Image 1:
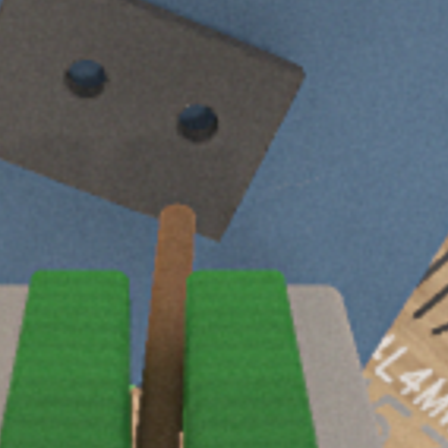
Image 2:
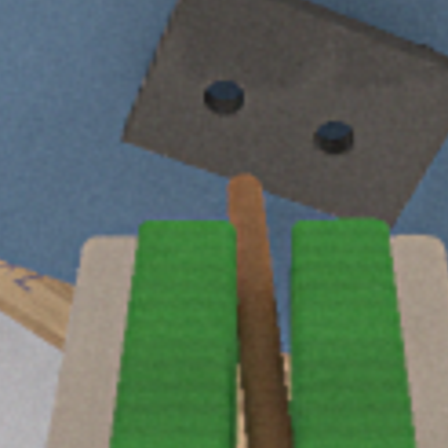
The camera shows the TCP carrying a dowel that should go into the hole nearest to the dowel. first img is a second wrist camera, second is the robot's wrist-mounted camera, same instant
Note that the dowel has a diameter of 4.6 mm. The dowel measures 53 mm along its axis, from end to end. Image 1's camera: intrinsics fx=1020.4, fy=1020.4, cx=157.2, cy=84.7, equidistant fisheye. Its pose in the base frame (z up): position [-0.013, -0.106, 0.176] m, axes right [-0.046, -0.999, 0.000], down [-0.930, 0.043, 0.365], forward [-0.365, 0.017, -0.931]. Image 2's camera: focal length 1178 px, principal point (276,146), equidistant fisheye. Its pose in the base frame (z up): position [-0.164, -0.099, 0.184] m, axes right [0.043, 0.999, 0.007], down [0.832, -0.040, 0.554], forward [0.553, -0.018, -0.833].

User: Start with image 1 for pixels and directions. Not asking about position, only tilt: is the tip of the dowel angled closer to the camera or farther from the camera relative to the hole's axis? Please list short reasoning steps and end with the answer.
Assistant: If it were straight, the dowel would be seen about 29° from end-on
It's seen about 35° from end-on
Its back end leans 35 - 29 = 6° farther from the camera, so its tip points closer to the camera
Answer: Closer

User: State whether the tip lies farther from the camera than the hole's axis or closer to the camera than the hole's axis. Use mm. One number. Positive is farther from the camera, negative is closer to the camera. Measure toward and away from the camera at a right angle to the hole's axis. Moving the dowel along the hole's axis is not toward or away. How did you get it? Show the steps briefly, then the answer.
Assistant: Image 1: tip at (177,217), hole at (197,124)
Image 2: tip at (244,188), hole at (223,99)
Let g be the gap along the axis, d the offset away from image 1's camera, and s the offset to the right in image 1
s ≈ -3.6 mm
In image 1 it looks 11.6 mm out along the axis: 0.4 g + 0.92 d + 0.03 s = 11.6
In image 2 it looks 11.2 mm out along the axis: 0.52 g - 0.85 d + 0.12 s = 11.2
Solving: g = 25.2 mm, d = 1.8 mm
Answer: 1.8

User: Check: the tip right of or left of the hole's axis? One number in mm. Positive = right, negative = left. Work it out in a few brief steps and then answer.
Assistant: Tip at (177,217), hole at (197,124)
Gap along the axis ≈ 25.2 mm
Pushed straight in, it lands at (174,136)
Its miss has a component of 23.8 px left
Scale that way ≈ 6.69 px/mm
Offset = 23.8 / 6.69 = 3.6 mm
Answer: -3.6

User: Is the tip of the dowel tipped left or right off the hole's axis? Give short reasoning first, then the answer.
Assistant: Tip at (177,217)
30 mm back along its center line: (163,380)
If it were straight, that would be at (182,358)
The difference has a component of 21.2 px left
At about 9.73 px/mm, that's 21.2 / 9.73 = 2.2 mm
Its back end leans asin(2.2 / 30) = 4° that way, so its tip points right
Answer: Right
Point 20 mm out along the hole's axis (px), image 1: (203,185)
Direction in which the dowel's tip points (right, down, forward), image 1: [0.07, -0.46, 0.89]
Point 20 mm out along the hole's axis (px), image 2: (219,178)
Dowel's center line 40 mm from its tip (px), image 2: (264,388)
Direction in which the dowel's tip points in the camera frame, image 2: [-0.07, -0.47, 0.88]
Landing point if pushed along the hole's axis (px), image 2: (247,87)

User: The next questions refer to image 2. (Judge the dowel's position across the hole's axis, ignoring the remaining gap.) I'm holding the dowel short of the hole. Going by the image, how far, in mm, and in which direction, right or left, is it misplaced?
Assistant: 3.3 mm, right
